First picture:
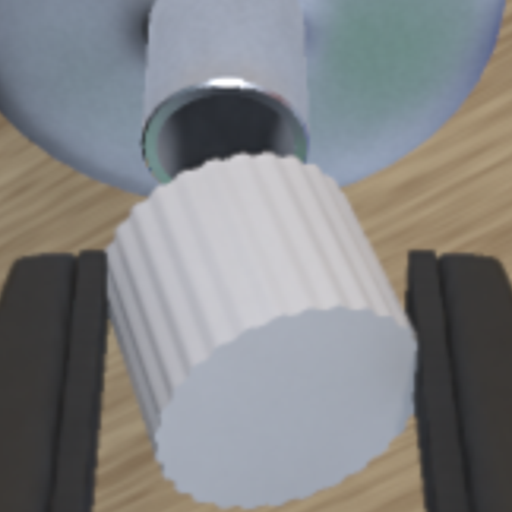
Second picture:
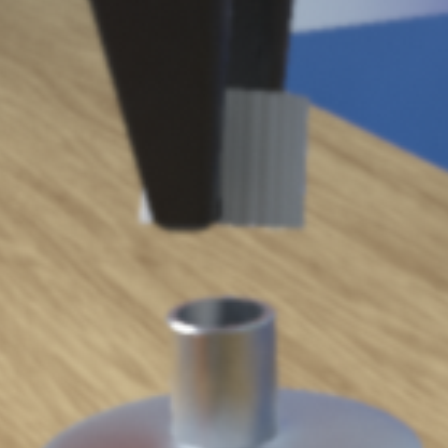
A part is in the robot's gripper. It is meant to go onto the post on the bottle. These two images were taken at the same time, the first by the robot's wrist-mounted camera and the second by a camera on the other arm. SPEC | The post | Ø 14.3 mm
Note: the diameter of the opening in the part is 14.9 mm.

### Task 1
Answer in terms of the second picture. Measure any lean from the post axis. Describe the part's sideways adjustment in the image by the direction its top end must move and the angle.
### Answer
Left, 5°
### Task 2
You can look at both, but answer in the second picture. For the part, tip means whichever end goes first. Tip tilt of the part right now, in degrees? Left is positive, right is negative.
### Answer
+5°
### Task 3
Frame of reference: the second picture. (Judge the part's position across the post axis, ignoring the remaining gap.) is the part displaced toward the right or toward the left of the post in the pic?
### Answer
toward the right
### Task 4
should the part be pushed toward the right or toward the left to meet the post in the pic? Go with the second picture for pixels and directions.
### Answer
toward the left
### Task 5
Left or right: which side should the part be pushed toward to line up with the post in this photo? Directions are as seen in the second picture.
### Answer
left
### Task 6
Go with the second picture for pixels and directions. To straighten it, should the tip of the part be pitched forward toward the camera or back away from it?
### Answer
The tip should be pitched back away from the camera.
